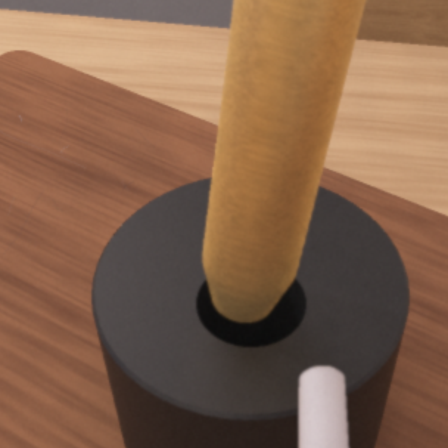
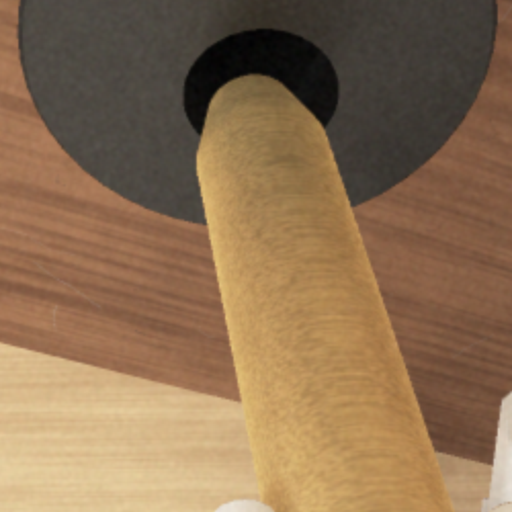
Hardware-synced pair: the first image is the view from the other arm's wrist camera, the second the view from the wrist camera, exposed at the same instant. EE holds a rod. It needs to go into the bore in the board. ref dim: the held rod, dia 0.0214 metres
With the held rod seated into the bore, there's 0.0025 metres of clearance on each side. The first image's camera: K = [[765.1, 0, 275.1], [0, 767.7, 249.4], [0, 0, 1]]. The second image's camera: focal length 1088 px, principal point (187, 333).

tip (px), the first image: (243, 298)
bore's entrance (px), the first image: (251, 302)
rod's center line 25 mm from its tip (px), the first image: (257, 221)
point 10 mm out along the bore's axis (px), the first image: (251, 274)
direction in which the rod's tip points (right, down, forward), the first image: [-0.15, 0.69, 0.70]
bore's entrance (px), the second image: (260, 96)
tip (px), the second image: (250, 112)
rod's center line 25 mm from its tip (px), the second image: (275, 205)
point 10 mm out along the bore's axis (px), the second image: (262, 134)
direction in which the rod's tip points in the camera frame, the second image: [-0.11, -0.71, 0.69]
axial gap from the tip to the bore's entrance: 2.6 mm
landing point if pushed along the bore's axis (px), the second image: (250, 102)
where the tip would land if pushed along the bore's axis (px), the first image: (243, 305)
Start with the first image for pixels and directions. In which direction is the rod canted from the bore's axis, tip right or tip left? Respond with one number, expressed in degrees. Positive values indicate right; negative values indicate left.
-7
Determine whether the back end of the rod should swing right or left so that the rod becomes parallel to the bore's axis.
left
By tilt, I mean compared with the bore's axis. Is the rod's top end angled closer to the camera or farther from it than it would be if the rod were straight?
It's angled farther from the camera.
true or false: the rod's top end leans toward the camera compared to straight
false
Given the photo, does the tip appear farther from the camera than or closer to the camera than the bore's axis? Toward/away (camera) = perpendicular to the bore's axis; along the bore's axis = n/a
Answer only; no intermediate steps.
closer
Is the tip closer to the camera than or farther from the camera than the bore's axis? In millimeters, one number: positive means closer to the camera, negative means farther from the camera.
+0.9
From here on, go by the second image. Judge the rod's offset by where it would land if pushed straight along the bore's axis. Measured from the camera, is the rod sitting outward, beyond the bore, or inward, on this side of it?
Outward
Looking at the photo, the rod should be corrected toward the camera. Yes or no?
Yes
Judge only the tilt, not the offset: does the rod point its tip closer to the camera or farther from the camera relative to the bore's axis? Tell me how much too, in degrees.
2° farther
